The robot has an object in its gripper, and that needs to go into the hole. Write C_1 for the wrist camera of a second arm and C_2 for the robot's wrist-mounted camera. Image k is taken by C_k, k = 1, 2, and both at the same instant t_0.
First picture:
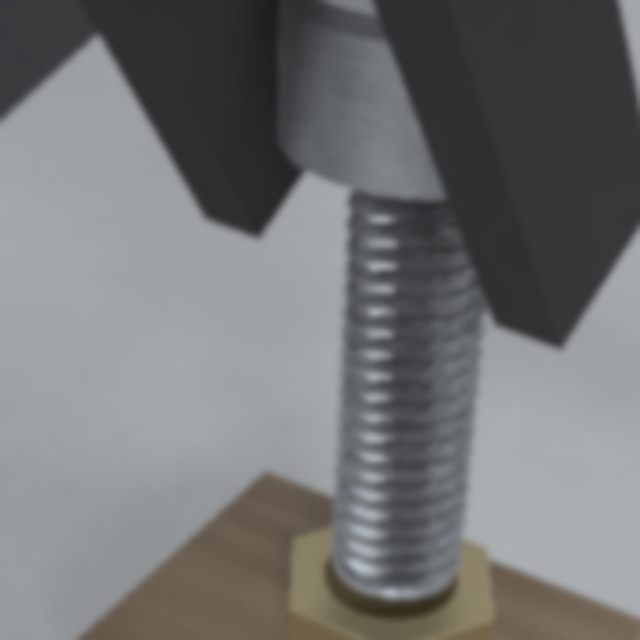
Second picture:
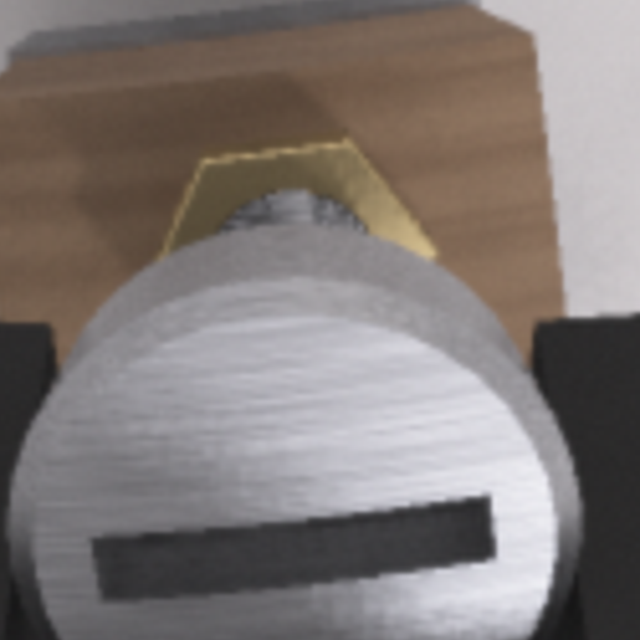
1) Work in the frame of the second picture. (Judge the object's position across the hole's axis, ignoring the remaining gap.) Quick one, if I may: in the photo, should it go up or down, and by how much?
Down, 1.0 mm
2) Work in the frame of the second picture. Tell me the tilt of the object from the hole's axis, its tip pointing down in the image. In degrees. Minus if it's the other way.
1
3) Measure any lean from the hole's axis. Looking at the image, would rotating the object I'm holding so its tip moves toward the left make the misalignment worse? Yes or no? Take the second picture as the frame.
No
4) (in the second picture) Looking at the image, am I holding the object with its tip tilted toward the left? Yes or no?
No
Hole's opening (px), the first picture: (390, 576)
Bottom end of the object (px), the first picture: (395, 563)
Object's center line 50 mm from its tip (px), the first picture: (417, 258)
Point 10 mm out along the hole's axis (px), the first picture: (396, 523)
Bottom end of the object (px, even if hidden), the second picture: (293, 268)
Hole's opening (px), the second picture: (292, 273)
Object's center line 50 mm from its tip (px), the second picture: (293, 393)
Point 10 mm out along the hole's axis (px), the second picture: (296, 294)
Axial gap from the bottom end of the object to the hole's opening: 1.8 mm
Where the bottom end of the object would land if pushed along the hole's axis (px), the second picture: (292, 265)
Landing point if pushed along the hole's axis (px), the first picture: (394, 573)
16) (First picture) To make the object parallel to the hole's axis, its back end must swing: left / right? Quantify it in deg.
Right, 2 degrees
